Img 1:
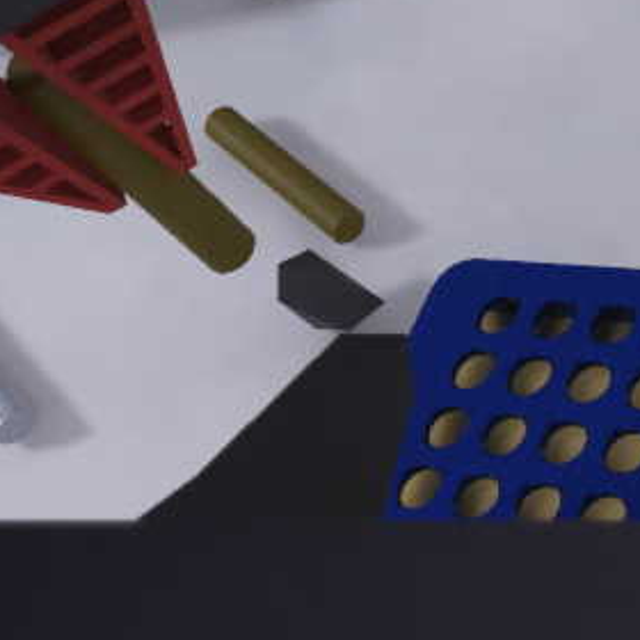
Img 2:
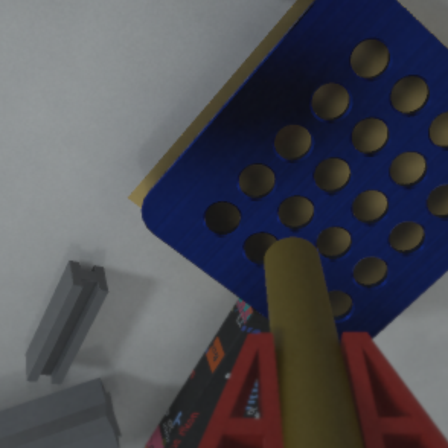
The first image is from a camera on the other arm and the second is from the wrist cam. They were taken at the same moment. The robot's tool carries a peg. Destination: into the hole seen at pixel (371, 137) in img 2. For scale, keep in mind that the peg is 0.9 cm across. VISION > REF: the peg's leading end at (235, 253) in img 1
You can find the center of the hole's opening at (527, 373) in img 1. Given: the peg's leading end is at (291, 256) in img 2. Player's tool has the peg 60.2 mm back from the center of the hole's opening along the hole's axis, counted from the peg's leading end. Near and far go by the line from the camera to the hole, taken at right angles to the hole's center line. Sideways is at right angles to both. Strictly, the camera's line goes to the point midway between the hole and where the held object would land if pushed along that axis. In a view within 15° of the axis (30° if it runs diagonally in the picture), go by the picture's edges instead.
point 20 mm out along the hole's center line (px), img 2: (391, 163)
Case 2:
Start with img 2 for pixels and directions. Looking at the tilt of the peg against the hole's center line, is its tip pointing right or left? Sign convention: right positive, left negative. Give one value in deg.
4
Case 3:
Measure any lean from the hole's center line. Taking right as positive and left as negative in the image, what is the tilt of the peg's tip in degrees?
4°
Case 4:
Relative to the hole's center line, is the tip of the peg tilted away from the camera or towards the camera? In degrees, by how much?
5° towards
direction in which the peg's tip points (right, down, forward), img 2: [0.02, -0.46, 0.89]
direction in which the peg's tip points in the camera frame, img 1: [0.31, 0.45, 0.84]
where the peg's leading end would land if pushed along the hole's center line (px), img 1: (414, 441)
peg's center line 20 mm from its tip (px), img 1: (158, 182)
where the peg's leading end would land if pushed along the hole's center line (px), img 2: (265, 144)
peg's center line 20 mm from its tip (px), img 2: (304, 339)
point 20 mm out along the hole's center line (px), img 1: (482, 314)
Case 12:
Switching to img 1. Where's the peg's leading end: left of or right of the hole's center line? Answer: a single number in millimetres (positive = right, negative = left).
-25.6
